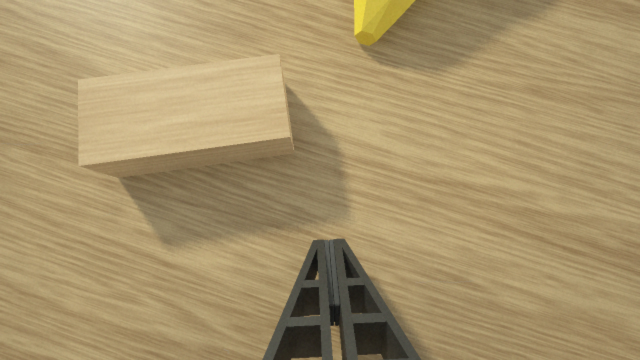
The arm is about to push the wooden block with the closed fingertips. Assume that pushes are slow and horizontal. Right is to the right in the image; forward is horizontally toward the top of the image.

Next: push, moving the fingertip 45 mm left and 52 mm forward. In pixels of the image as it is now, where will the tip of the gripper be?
(225, 128)

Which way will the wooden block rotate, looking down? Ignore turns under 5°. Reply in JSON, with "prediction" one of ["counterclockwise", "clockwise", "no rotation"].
{"prediction": "counterclockwise"}

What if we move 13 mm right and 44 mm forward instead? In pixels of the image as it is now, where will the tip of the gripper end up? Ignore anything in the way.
(359, 146)

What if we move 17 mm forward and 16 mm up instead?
(330, 205)
